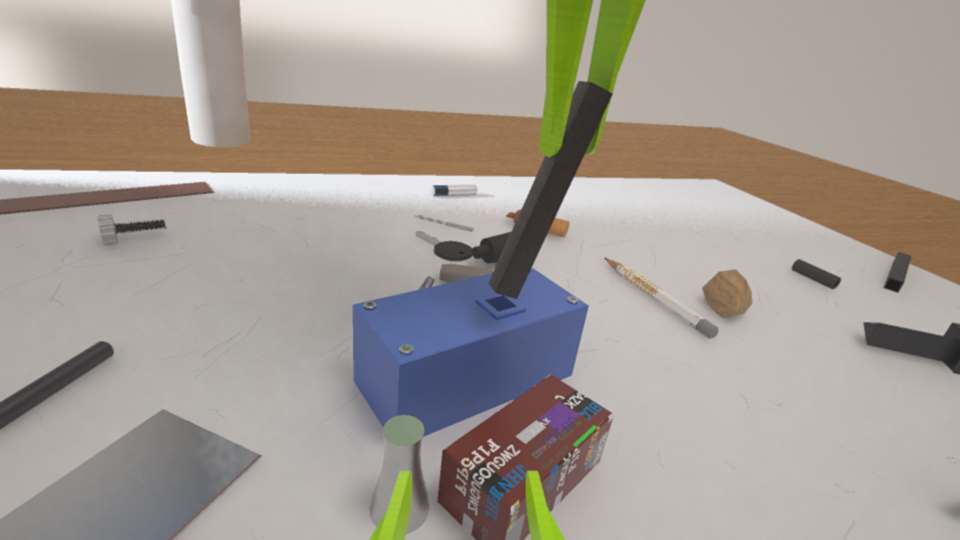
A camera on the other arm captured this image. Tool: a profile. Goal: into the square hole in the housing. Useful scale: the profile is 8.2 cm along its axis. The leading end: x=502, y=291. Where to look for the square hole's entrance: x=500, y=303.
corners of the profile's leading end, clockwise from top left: x=487, y=282, x=509, y=288, x=517, y=299, x=495, y=293
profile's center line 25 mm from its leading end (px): x=528, y=233
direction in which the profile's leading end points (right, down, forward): [-0.39, 0.89, 0.26]
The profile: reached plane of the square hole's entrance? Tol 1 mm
no
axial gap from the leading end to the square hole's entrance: 15.7 mm
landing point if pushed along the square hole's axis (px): x=497, y=324
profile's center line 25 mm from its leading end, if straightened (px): x=511, y=232
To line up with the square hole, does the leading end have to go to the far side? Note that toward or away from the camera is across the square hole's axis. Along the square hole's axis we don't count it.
yes
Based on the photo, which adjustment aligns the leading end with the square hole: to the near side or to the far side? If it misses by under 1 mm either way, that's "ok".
far side
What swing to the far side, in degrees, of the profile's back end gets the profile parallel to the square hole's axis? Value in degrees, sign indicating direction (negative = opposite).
-12
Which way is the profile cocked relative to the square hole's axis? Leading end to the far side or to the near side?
near side
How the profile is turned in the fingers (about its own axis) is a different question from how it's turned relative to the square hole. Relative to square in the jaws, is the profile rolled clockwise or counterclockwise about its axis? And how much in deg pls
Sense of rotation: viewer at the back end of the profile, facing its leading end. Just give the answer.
19° clockwise
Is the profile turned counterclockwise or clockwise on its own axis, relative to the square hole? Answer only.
clockwise
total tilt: 20°
